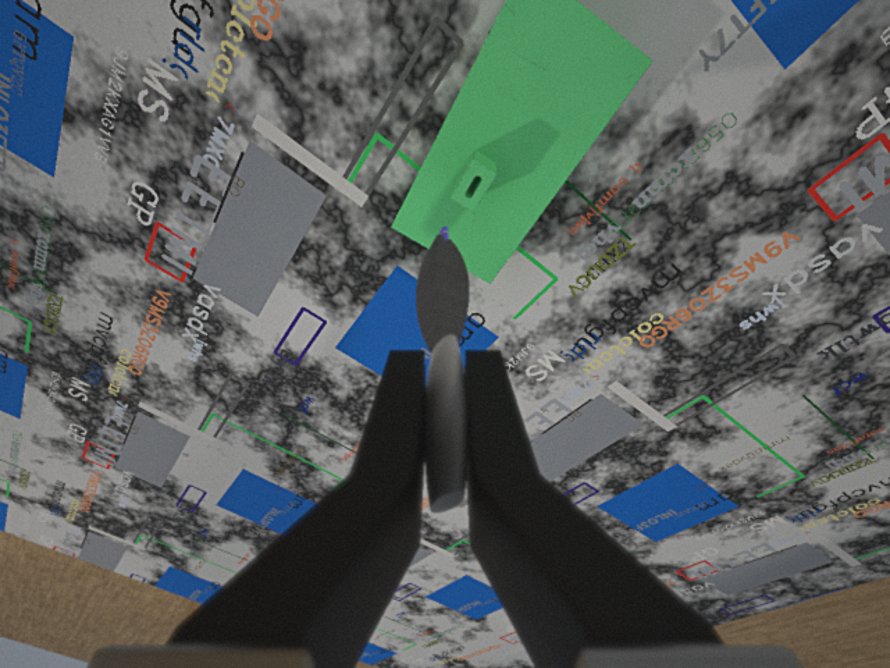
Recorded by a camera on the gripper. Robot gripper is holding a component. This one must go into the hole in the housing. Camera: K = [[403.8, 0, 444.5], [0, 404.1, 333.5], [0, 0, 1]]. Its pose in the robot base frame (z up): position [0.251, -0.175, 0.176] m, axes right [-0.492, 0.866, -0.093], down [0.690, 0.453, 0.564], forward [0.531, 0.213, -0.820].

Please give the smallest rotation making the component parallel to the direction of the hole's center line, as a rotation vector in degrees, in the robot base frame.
[11, -6, 0]
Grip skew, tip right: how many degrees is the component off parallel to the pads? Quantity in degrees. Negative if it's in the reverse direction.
-1
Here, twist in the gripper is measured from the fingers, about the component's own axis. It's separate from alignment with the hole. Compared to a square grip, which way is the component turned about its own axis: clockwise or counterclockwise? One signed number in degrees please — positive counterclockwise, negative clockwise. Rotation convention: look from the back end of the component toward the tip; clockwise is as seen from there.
-28
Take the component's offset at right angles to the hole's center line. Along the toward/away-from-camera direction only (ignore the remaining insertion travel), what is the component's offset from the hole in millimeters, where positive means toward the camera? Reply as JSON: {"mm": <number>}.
{"mm": -8.1}
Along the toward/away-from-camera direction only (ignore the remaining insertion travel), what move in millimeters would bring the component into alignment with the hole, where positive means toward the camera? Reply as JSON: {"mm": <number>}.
{"mm": 8.1}
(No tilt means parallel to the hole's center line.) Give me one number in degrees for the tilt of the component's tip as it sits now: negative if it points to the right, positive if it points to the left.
+8°
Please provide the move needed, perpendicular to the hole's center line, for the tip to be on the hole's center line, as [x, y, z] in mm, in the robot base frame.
[-9.8, 3.8, 0.0]
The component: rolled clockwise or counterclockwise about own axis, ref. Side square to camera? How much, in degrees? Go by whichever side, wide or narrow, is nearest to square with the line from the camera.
clockwise, 29°
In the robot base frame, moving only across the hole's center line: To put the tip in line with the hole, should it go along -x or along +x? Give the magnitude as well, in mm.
-x, 9.8 mm
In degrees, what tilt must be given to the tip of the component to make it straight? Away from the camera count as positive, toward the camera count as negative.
+9°
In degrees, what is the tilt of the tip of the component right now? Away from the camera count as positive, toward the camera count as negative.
-9°
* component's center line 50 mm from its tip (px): (443,365)
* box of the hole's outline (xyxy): [465, 175, 481, 198]
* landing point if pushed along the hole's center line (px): (448,206)
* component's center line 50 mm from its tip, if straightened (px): (413,330)
